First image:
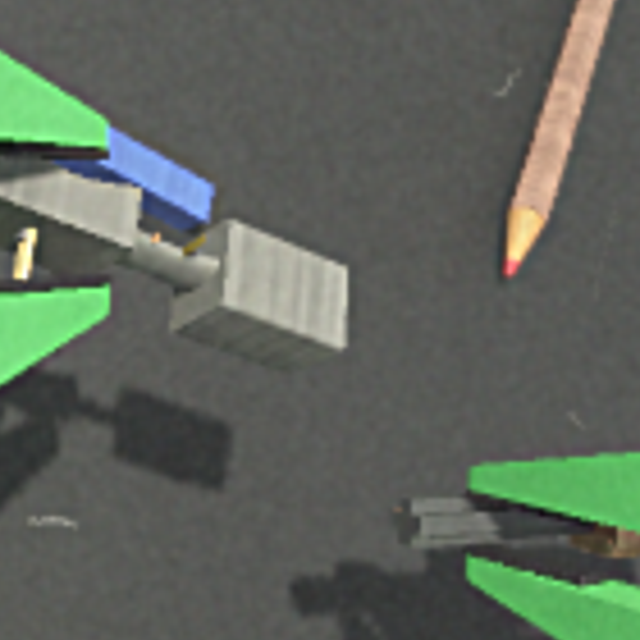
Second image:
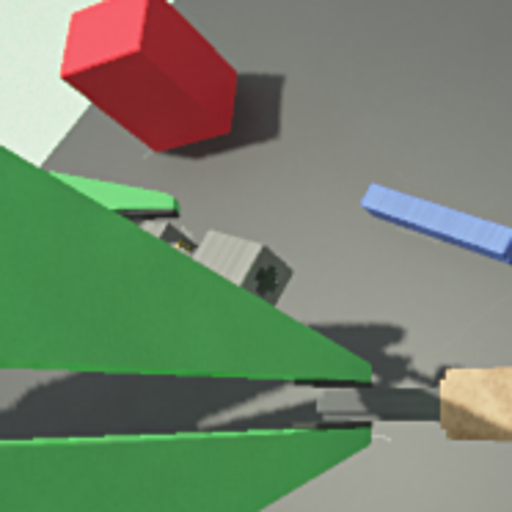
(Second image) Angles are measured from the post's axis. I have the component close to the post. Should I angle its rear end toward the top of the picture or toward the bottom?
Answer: Bottom
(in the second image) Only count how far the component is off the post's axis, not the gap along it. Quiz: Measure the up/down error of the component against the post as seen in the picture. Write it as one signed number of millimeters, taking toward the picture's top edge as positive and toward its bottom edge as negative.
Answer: +28.8 mm
